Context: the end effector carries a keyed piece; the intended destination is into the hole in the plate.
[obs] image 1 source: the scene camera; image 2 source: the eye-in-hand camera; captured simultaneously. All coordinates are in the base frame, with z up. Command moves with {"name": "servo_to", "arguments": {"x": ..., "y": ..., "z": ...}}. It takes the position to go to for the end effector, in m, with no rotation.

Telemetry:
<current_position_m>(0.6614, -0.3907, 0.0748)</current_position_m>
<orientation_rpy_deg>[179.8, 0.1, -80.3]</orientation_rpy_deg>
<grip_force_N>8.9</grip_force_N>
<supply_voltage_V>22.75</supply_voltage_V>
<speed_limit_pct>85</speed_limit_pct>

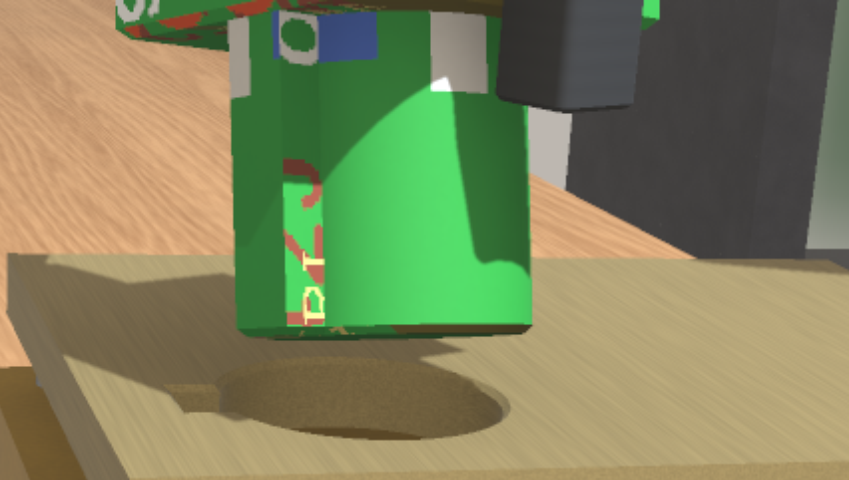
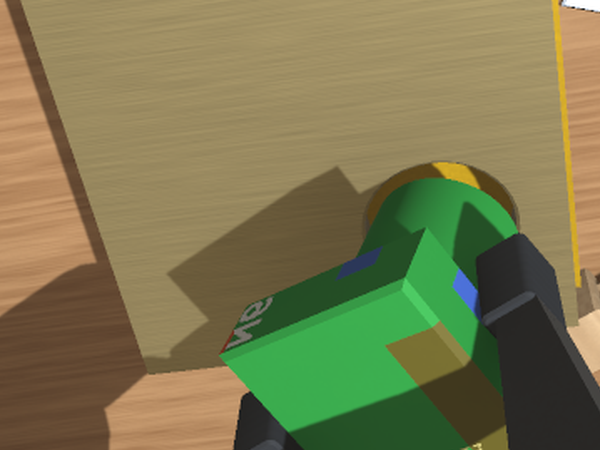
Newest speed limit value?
85%
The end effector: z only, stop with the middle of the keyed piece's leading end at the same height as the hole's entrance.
{"name": "servo_to", "arguments": {"x": 0.6614, "y": -0.3907, "z": 0.0684}}
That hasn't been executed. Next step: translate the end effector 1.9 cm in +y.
{"name": "servo_to", "arguments": {"x": 0.6614, "y": -0.3717, "z": 0.0748}}
